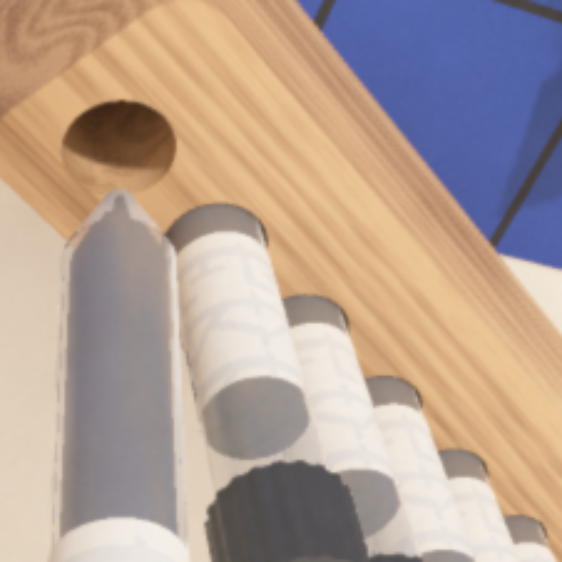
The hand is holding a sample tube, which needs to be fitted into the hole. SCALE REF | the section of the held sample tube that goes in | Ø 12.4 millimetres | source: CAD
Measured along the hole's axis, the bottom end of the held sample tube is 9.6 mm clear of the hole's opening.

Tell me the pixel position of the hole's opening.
(119, 149)

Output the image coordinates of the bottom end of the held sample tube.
(119, 199)

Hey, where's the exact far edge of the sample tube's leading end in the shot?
(120, 210)

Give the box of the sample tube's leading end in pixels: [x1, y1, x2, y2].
[105, 189, 132, 210]

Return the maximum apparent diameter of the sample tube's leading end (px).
27

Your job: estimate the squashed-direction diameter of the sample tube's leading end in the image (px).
22

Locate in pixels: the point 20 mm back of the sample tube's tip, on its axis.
(118, 317)

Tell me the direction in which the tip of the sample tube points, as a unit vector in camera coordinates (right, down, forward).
[-0.10, -0.65, 0.76]

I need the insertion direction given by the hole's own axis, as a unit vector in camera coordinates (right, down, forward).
[-0.19, -0.61, 0.77]

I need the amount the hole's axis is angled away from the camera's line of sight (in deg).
34

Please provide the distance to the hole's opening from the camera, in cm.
18.9 cm

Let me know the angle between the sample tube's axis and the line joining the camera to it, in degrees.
38

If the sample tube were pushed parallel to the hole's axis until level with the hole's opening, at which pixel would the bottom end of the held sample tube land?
(111, 153)

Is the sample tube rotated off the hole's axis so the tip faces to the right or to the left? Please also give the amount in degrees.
6 deg right

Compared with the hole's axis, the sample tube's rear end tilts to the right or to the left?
Left

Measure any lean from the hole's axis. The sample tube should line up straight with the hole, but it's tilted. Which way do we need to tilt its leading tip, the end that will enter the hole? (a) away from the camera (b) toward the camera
a

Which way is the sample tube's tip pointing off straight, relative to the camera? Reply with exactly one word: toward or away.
toward
